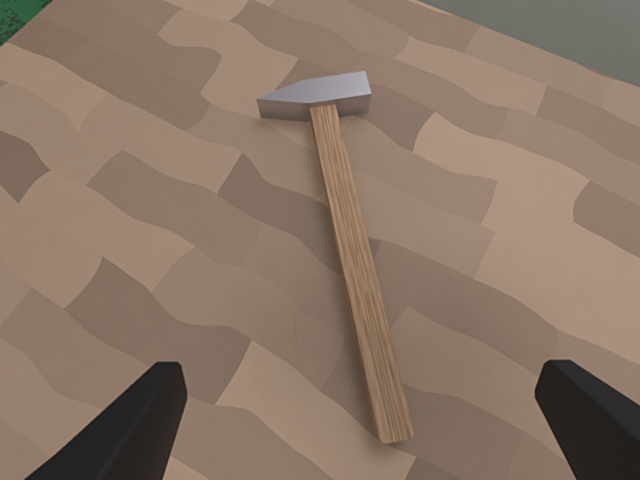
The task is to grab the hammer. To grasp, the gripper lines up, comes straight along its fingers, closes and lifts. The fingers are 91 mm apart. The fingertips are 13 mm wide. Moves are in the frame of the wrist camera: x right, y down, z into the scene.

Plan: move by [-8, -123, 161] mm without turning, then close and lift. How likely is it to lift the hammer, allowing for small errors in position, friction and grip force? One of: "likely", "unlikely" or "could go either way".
could go either way

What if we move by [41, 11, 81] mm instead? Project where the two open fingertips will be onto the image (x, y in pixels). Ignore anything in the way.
[333, 337] and [522, 336]

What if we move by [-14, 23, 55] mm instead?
[200, 383] and [422, 382]

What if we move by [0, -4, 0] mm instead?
[184, 365] and [538, 363]

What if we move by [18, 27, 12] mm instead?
[262, 456] and [575, 454]
